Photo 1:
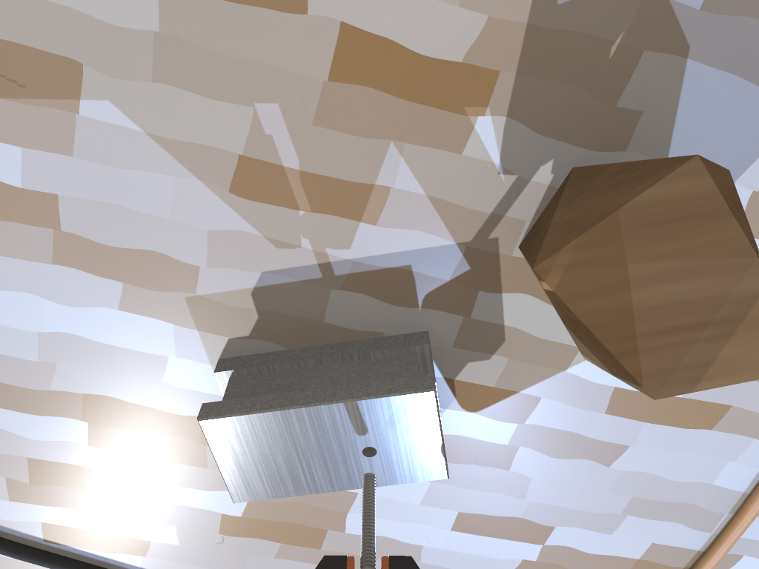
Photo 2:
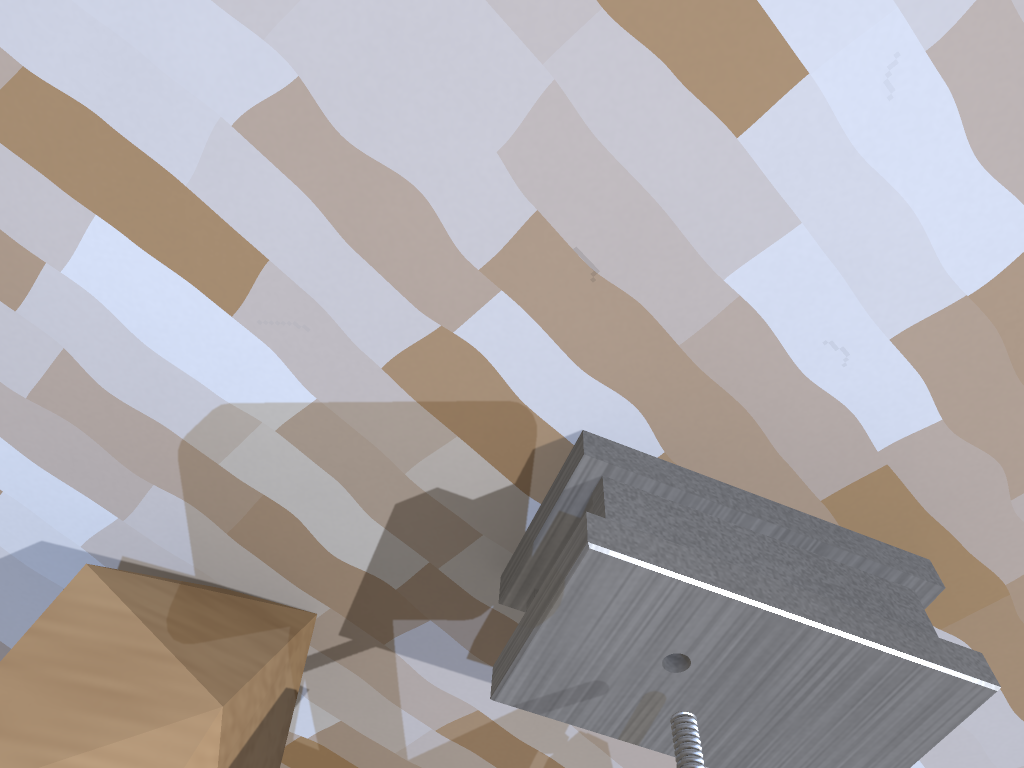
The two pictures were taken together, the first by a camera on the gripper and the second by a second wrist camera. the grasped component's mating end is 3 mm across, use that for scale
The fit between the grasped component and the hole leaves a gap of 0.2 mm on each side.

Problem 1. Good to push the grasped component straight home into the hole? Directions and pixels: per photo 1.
Yes. It's lined up and straight, so push it straight in.
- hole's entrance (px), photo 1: (369,452)
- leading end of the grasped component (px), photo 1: (369,476)
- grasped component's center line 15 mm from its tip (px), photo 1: (368,536)
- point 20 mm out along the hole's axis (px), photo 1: (368,526)
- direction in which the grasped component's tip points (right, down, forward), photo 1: [0.00, -0.52, 0.86]
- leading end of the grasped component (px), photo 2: (683,718)
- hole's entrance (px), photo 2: (676,663)
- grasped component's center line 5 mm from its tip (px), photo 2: (689,760)
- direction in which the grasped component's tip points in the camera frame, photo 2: [0.05, -0.52, 0.86]
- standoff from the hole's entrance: 7.4 mm
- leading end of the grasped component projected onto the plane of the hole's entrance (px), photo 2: (675,664)
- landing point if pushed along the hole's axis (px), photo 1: (369,451)
